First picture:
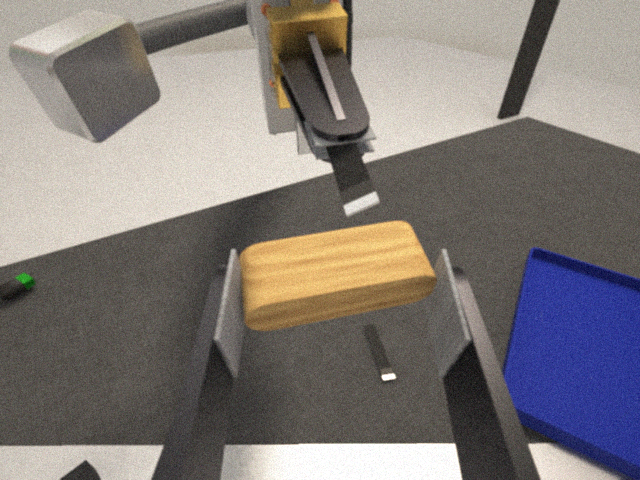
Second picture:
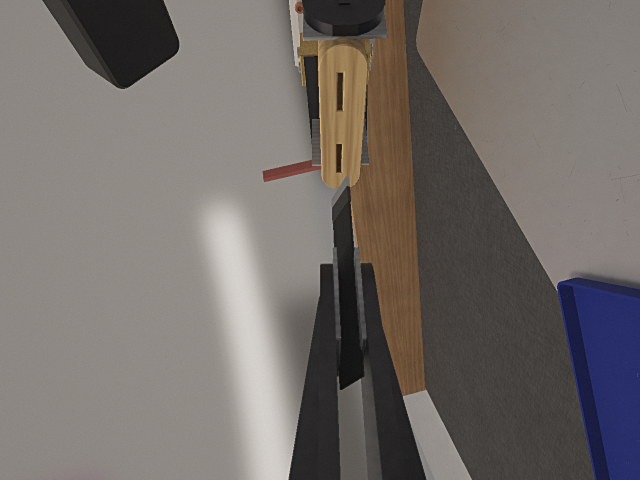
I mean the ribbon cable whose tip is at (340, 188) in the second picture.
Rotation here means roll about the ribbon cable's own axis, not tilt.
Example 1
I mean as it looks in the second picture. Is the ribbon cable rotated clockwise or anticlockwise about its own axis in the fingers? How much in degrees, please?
Clockwise, 24°
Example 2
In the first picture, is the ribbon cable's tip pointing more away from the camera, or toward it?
Toward
